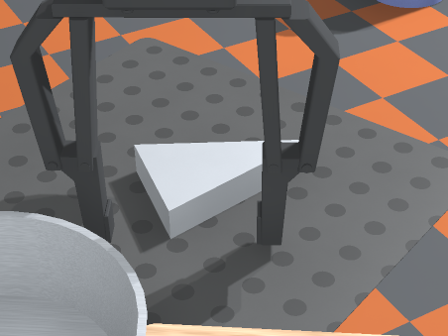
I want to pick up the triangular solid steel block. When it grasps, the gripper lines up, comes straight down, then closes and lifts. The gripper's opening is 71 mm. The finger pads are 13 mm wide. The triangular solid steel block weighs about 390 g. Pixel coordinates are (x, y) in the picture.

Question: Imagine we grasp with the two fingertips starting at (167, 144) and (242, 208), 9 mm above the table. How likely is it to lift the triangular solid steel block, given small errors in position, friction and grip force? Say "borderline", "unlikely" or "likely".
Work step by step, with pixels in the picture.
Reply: Way in: clear.
The fingers overlap it by 9 mm from their tips.
Width at the pads: 46 mm
Once gripped, the pads press on it about 20° from head-on.
Weight: about 390 g
Center of mass: (205, 177), 3 mm horizontally from the middle of where it's gripped
The pads can hold that.
Answer: likely
